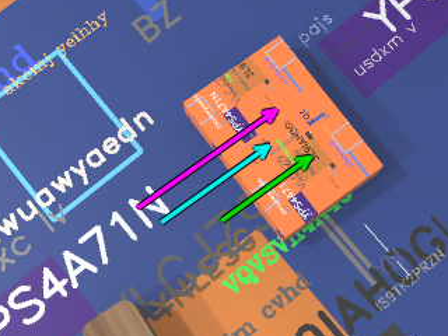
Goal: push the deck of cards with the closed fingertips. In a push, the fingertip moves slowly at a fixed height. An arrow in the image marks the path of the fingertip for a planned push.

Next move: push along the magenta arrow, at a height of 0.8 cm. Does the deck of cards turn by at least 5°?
Yes
